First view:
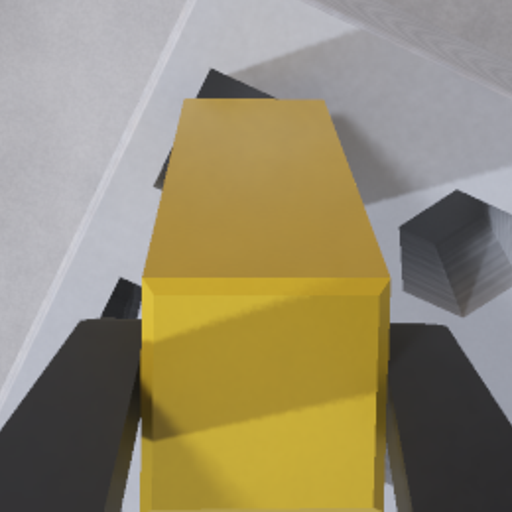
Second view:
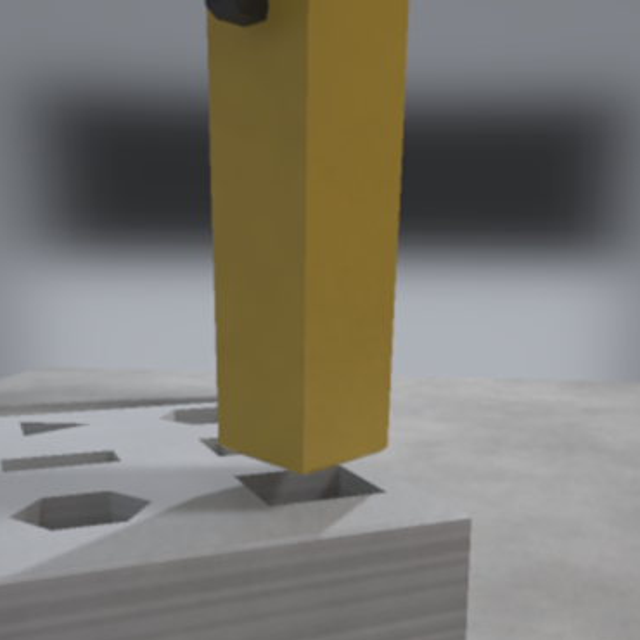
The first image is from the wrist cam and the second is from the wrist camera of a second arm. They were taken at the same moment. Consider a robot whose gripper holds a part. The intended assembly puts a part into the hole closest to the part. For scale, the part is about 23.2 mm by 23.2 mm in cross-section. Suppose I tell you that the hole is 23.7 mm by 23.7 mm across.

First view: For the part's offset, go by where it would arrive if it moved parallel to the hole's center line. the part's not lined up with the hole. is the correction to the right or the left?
to the left

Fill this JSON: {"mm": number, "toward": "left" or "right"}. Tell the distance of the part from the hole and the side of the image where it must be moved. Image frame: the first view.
{"mm": 2, "toward": "left"}

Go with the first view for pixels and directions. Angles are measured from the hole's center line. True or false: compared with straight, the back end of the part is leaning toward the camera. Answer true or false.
true

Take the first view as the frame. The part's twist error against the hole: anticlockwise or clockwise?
The twist error is anticlockwise.

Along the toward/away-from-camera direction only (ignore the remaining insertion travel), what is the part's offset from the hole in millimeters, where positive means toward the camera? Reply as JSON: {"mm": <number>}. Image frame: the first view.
{"mm": 1}
